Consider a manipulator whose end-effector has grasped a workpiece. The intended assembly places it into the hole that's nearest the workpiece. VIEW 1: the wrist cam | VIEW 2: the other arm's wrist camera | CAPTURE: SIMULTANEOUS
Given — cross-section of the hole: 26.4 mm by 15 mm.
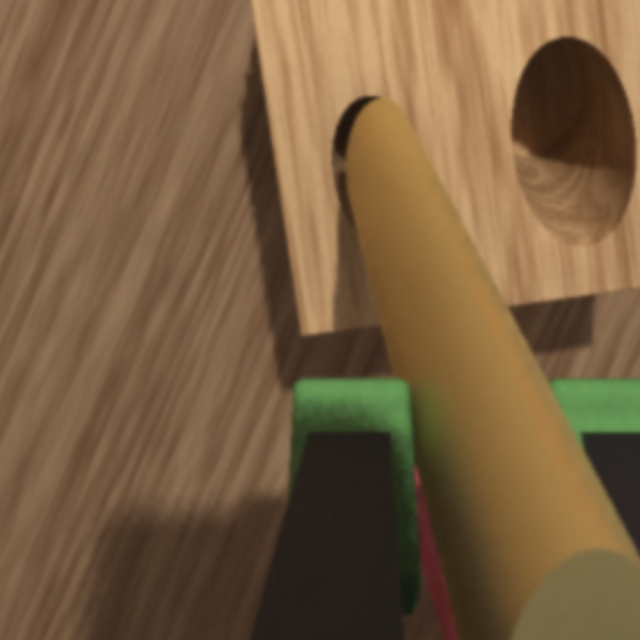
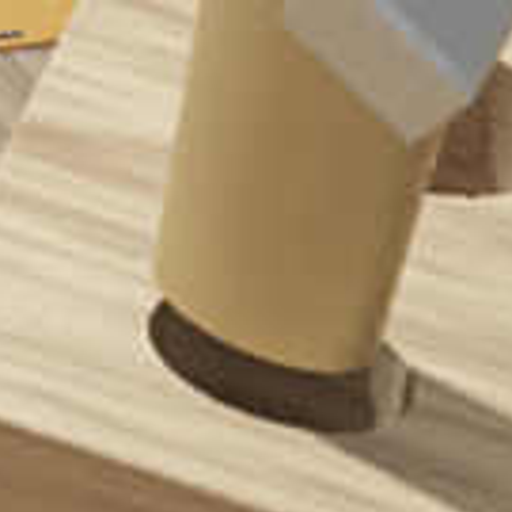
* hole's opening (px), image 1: (377, 170)
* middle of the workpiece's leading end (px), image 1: (381, 167)
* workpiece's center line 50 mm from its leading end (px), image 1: (450, 354)
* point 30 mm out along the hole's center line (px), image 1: (390, 261)
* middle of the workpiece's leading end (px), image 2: (264, 305)
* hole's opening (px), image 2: (280, 357)
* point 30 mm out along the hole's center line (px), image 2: (332, 137)
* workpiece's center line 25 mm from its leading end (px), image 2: (313, 100)
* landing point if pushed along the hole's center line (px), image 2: (256, 341)
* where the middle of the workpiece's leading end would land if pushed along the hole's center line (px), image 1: (379, 154)
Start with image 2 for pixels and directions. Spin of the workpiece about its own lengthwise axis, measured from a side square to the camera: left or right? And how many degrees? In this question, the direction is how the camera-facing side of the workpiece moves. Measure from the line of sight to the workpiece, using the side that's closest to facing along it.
left, 16°
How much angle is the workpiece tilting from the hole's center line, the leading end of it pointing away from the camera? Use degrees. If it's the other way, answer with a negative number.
-5
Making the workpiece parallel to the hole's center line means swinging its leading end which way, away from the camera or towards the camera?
away
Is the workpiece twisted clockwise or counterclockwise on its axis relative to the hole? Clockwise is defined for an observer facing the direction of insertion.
clockwise
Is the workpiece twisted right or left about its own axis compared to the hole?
left
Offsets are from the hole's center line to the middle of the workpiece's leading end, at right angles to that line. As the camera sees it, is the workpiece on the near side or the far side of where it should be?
the far side
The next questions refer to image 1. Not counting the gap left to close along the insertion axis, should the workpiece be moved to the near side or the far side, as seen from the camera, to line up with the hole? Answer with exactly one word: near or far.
far
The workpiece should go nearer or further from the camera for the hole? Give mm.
Further, 3 mm.
